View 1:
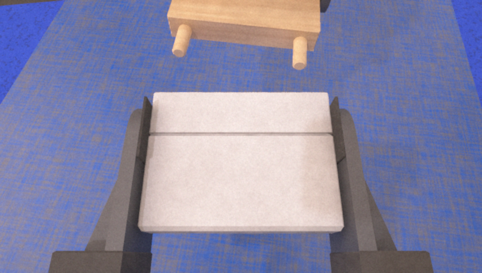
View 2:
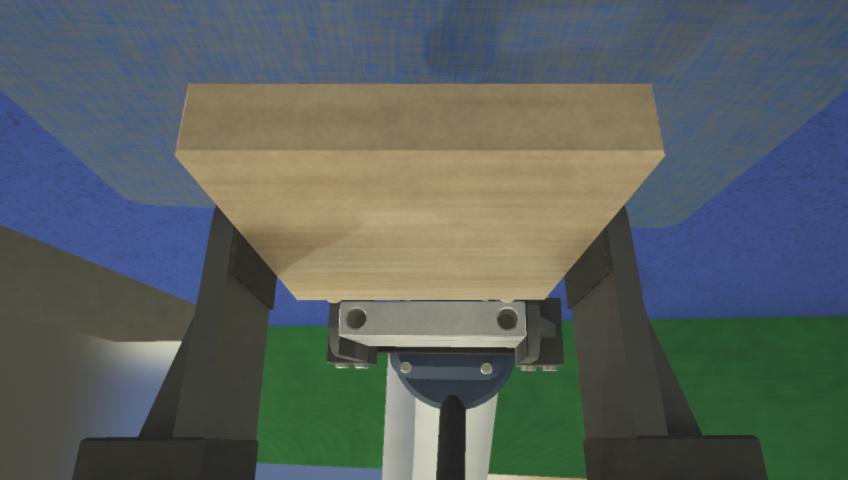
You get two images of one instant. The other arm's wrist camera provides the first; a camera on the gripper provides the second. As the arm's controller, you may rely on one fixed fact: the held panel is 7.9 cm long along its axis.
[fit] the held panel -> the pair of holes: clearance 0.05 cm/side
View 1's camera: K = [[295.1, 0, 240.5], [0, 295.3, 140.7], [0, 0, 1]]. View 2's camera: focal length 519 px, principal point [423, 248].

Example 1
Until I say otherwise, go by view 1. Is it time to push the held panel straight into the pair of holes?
No. Tilt the held panel's tail end 6° to the left and 6° nearer to the camera, pivoting on its tip. Move the held panel 0.8 mm to the right and 4.1 mm nearer to the camera. Then push it straight in.
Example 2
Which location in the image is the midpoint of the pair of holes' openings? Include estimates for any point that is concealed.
[240, 99]
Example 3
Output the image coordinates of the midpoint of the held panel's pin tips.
[238, 59]
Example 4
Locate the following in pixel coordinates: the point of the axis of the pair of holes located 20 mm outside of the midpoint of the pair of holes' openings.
[240, 51]
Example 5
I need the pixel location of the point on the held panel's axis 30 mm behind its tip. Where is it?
[246, 5]
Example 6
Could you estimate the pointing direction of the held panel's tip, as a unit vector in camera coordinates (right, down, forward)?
[-0.11, 0.88, -0.46]
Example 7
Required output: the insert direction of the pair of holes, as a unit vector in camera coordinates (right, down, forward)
[0.00, 0.93, -0.36]
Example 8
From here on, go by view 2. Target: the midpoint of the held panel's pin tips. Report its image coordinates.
[420, 294]
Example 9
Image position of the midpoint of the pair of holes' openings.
[430, 318]
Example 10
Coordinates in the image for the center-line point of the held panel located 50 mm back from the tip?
[420, 216]
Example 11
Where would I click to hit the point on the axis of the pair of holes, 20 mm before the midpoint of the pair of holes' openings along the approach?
[423, 309]
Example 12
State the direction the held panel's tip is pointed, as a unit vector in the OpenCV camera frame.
[-0.01, 0.36, 0.93]
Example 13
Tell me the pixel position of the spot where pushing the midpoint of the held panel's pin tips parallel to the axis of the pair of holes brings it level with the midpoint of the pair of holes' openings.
[428, 304]
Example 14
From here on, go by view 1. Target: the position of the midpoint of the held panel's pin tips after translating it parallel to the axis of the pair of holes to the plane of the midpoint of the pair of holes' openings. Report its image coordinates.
[238, 105]
